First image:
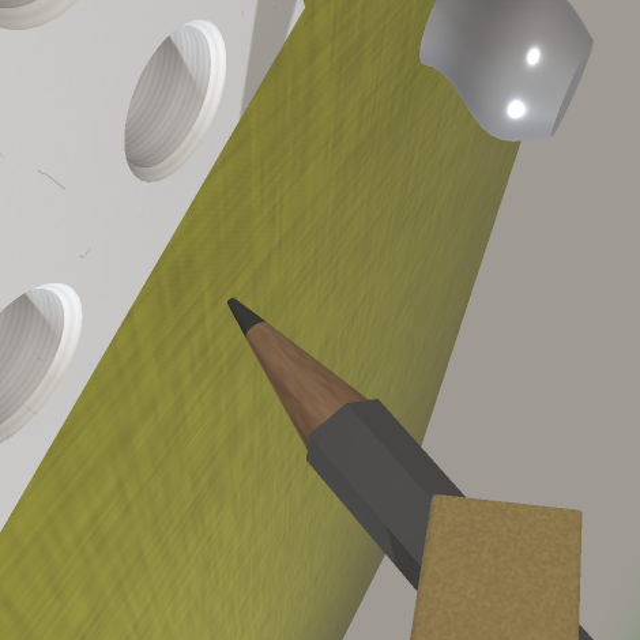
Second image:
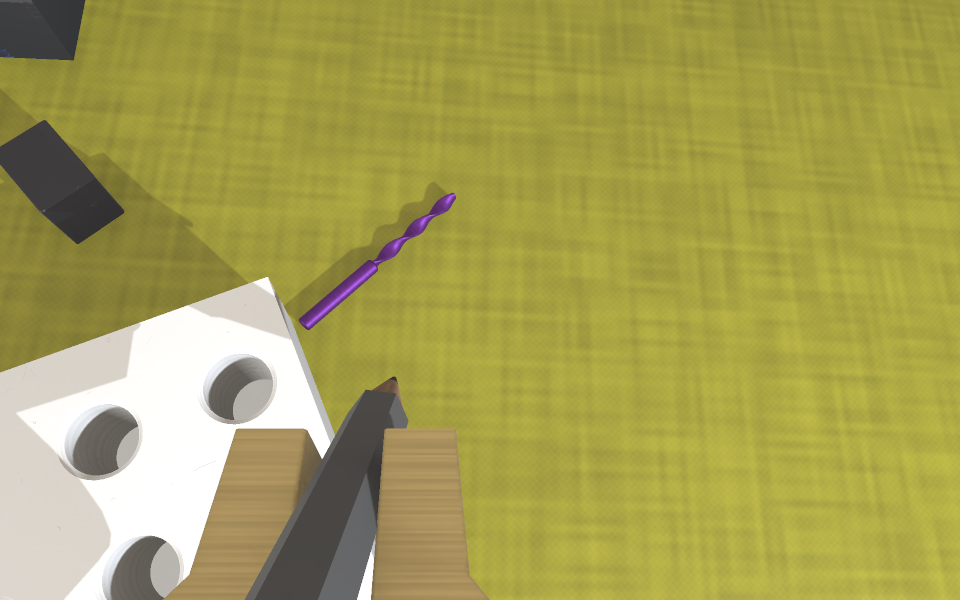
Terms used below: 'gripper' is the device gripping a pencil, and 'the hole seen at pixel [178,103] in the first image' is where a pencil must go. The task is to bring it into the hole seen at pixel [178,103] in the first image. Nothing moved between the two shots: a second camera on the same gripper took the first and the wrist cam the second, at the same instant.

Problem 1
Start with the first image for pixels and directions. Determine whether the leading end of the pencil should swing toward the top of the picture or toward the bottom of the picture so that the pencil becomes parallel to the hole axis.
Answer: down

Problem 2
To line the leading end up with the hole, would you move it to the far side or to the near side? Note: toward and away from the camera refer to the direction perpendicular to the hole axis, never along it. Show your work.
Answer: The first image: leading end at (231, 301), hole at (178, 103)
The second image: leading end at (394, 378), hole at (237, 385)
Let g be the gap along the axis, d the offset away from the first image's camera, and s the offset downward in the first image
s ≈ 17.3 mm
In the first image it looks 13.6 mm out along the axis: 0.91 g + 0.41 d - 0.04 s = 13.6
In the second image it looks -21.8 mm across the axis (down is positive): -0.96 d + 0.29 s = -21.8
Solving: g = 3.1 mm, d = 27.9 mm
Answer: near side

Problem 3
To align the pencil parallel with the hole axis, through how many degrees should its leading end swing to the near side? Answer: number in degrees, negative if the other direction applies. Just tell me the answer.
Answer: 22
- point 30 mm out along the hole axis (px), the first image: (470, 239)
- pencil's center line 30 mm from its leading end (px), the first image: (376, 468)
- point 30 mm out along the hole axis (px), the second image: (196, 349)
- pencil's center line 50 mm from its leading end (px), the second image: (351, 481)
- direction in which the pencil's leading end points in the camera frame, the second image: [0.00, -0.18, 0.98]
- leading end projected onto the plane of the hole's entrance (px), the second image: (394, 381)
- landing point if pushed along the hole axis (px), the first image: (207, 290)
